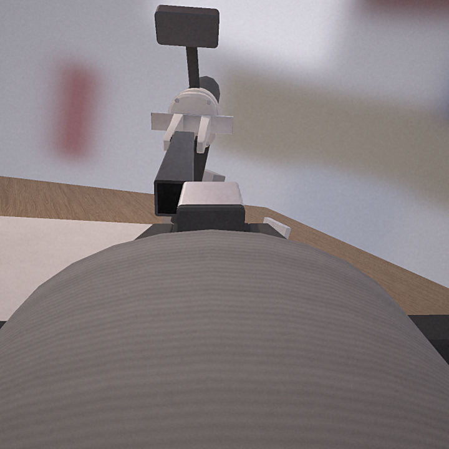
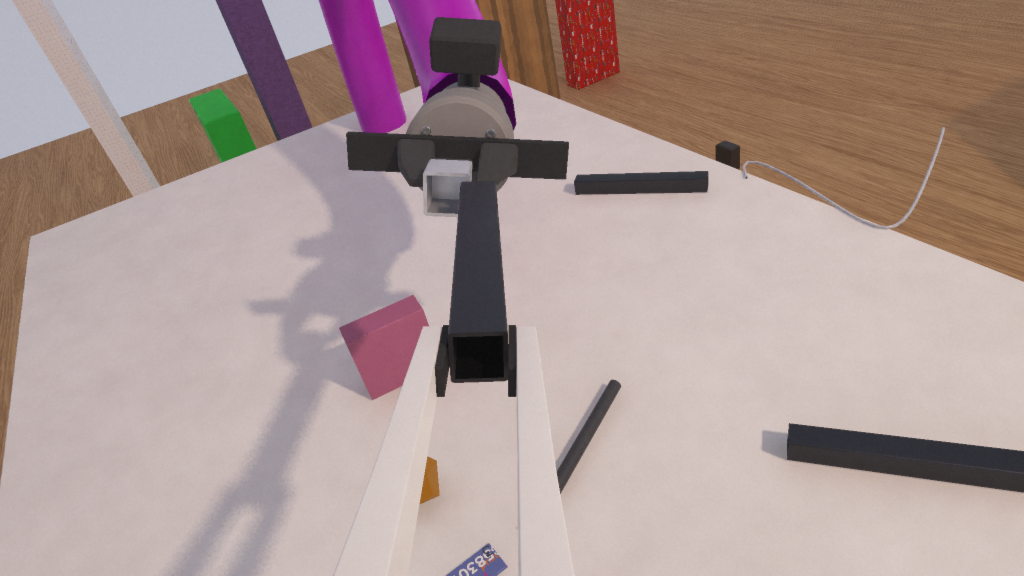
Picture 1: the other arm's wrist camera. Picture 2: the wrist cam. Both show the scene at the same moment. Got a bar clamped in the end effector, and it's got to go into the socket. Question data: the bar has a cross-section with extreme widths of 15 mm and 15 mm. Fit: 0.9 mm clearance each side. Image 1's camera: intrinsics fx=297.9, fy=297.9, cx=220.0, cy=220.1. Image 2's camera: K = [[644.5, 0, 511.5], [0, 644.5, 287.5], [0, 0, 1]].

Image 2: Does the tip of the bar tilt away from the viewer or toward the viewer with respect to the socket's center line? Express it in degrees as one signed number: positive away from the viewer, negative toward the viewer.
0
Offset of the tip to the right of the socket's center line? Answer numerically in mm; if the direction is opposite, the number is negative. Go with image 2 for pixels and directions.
+13.9
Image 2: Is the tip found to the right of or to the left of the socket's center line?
right
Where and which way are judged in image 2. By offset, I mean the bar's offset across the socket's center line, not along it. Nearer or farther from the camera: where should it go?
farther
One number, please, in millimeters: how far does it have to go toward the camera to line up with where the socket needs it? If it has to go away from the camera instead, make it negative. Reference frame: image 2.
-3.9 mm
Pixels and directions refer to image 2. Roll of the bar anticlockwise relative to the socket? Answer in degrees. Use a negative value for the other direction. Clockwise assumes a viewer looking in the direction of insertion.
+3
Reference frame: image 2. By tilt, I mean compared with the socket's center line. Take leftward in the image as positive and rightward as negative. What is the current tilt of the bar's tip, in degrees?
3°
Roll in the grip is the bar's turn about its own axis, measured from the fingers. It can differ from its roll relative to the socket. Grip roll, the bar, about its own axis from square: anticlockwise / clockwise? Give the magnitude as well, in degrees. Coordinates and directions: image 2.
0°
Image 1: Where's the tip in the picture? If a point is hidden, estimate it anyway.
[173, 199]
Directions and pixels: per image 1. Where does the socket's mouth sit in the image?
[211, 207]
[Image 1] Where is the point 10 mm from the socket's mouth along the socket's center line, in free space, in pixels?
[211, 197]
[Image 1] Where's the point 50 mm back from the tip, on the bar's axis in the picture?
[179, 166]
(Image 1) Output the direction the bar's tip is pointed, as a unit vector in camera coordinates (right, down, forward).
[0.08, 0.42, -0.90]
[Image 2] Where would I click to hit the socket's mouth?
[446, 195]
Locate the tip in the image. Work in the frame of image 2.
[478, 198]
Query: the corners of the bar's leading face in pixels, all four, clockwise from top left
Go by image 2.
[460, 181], [496, 180], [496, 214], [461, 215]
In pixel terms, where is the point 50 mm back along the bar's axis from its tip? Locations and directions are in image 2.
[478, 243]
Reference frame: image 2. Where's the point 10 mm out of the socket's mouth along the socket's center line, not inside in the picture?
[444, 202]
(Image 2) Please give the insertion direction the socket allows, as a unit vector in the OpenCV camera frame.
[0.00, -0.43, 0.90]
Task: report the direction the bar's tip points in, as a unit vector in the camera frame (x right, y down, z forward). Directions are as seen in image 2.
[-0.05, -0.45, 0.89]
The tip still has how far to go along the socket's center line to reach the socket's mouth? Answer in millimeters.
5.8 mm
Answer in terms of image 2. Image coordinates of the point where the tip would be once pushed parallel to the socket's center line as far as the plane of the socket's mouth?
[479, 194]
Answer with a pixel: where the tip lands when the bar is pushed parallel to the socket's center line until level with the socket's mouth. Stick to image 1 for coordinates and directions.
[172, 204]
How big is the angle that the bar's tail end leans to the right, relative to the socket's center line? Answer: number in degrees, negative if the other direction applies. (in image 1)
-3
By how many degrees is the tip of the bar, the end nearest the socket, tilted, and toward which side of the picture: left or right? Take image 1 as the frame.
3° to the right
